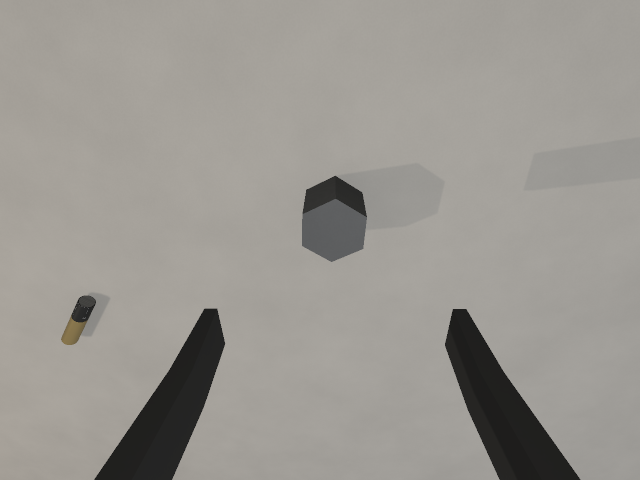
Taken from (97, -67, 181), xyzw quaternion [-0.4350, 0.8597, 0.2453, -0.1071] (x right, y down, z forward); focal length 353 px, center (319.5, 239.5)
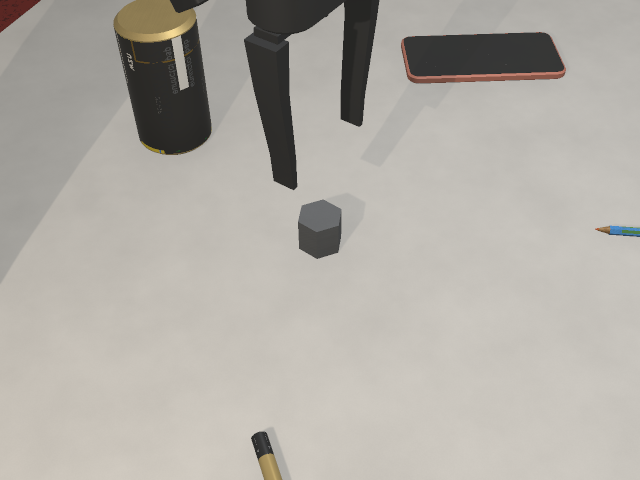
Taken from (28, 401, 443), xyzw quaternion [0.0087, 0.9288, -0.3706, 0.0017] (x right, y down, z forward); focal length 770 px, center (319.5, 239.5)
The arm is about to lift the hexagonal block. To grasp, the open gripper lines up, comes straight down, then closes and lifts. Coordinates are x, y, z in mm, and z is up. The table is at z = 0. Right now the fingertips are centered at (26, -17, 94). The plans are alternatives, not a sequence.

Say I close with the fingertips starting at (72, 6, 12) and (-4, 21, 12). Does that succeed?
No

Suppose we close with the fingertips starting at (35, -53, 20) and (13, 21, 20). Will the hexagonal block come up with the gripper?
Yes.

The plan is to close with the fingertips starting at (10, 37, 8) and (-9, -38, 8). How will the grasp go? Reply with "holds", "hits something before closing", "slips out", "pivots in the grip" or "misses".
misses

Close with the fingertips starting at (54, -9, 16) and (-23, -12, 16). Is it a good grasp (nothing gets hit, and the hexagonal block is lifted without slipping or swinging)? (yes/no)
yes

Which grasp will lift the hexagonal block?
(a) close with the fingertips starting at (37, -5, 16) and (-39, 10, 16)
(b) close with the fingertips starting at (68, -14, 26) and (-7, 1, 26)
(b)

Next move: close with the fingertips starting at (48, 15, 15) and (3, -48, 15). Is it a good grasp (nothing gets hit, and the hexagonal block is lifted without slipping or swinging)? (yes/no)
yes

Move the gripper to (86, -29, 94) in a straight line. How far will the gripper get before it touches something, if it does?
All the way

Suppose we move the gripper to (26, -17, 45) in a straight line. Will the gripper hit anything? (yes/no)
no

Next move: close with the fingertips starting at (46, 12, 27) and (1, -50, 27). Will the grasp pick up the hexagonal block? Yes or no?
Yes

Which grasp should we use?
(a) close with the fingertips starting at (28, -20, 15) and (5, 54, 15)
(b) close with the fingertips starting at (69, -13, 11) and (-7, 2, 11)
(b)
